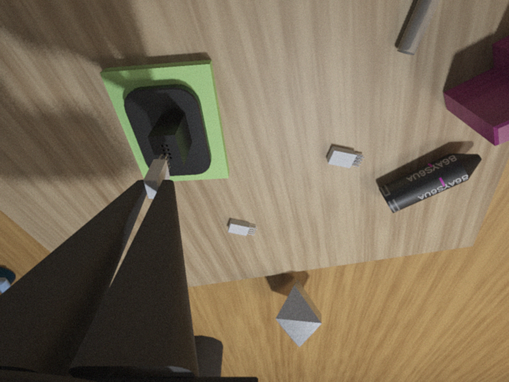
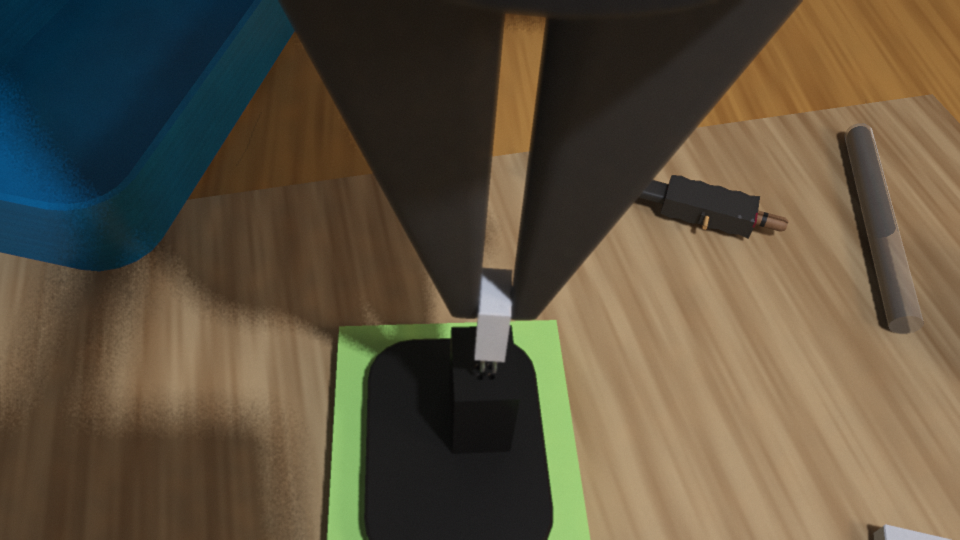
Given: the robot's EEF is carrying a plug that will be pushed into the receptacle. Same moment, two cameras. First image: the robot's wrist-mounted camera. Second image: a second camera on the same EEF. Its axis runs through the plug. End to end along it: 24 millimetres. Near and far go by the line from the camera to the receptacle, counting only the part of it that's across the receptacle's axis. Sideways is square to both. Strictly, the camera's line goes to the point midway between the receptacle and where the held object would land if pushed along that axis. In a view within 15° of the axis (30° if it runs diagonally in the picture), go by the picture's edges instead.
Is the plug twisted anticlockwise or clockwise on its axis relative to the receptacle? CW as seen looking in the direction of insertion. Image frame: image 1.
Clockwise
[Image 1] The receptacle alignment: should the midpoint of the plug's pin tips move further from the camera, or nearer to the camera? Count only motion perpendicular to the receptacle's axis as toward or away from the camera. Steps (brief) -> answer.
Image 1: tip at [165, 160], receptacle at [166, 152]
Image 2: tip at [488, 355], receptacle at [484, 361]
Let g be the gap along the axis, d the offset away from image 1's camera, and s the offset to the right in image 1
s ≈ 1.5 mm
In image 1 it looks 4.4 mm out along the axis: 0.59 g + 0.81 d - 0.01 s = 4.4
In image 2 it looks 1.5 mm out along the axis: 0.52 g - 0.77 d - 0.37 s = 1.5
Solving: g = 5.8 mm, d = 1.2 mm
Answer: Nearer
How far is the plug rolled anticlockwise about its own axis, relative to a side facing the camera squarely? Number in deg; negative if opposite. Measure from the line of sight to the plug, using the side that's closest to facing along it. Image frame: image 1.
28
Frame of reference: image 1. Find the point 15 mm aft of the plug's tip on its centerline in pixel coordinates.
[157, 178]
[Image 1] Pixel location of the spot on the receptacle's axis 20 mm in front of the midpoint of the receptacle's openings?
[155, 174]
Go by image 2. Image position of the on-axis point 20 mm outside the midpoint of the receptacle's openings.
[489, 311]
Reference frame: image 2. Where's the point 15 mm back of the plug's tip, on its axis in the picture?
[493, 316]
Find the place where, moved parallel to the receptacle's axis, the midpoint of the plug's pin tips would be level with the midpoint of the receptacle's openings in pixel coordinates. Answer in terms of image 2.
[487, 368]
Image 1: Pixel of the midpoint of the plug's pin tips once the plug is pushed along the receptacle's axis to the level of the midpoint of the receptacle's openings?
[168, 154]
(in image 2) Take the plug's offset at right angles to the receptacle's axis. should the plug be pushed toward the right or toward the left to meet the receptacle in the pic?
toward the left
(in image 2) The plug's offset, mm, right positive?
0.8 mm
